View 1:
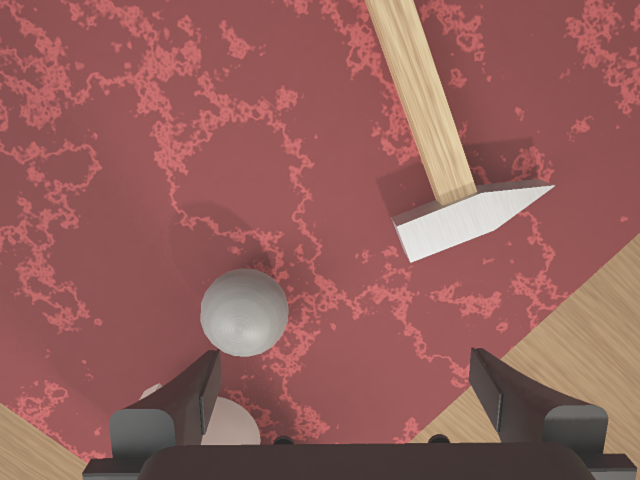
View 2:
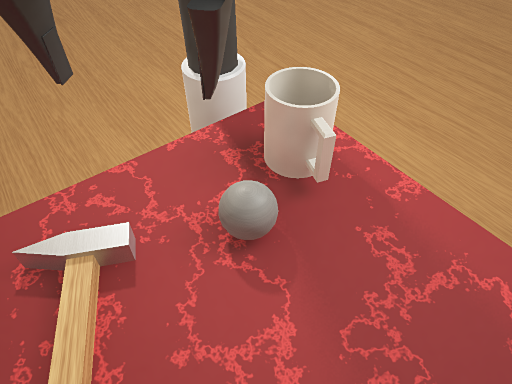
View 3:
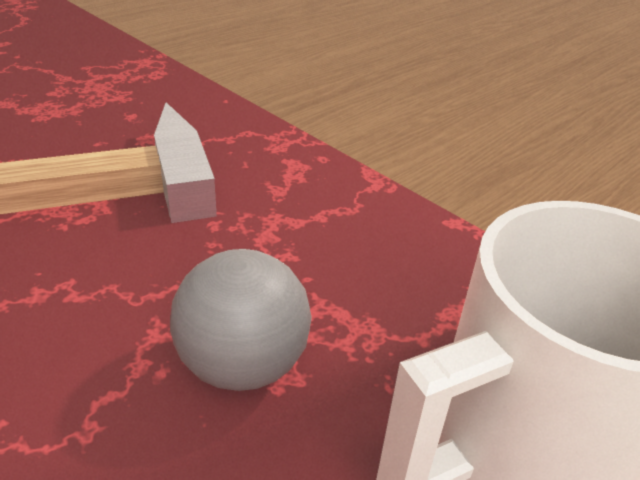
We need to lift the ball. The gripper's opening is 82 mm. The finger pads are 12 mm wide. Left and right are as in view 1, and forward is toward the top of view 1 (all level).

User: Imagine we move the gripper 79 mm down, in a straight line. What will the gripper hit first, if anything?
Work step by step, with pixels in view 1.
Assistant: Path of the gripper's tip: (345, 364) to (336, 282)
Height above the table: 175 mm to 95 mm
Nothing is in the way.
Answer: Nothing
